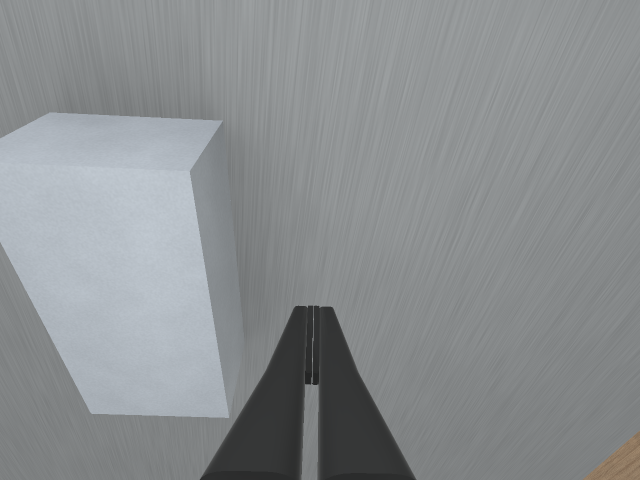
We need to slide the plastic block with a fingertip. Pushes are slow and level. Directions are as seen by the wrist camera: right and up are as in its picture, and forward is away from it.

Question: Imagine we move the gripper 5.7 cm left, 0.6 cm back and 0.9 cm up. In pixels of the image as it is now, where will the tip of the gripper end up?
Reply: (153, 290)

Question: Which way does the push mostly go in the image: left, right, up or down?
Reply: left

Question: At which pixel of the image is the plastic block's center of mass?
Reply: (149, 282)

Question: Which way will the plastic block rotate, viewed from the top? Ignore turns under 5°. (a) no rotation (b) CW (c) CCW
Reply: a

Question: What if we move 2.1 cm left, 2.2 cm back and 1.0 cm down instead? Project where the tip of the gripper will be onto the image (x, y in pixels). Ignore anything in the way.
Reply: (244, 355)

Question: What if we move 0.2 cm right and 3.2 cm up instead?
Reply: (319, 224)

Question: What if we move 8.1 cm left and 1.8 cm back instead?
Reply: (63, 321)

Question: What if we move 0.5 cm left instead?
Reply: (299, 311)
